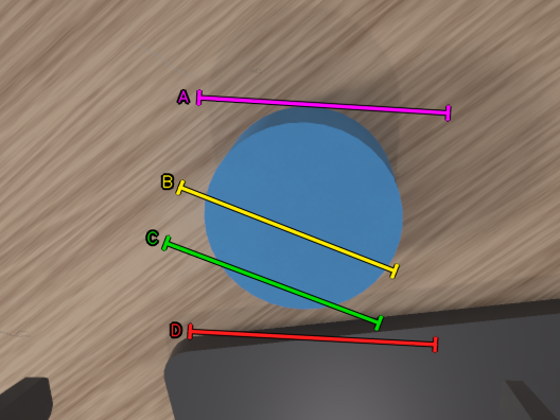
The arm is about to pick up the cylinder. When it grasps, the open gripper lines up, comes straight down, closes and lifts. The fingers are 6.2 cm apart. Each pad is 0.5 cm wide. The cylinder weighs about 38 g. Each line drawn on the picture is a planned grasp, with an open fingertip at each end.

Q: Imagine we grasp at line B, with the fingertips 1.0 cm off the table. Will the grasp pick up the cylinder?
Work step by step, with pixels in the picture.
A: Open fingertips: [180, 187] and [394, 271]
Way in: clear.
The fingers overlap it by 1.2 cm from their tips.
Width at the pads: 4.8 cm
Once gripped, the pads press on it about 5° from head-on.
Weight: about 38 g
Center of mass: [305, 206], 0.8 cm horizontally from the middle of where it's gripped
The pads can hold that.
Answer: Yes.
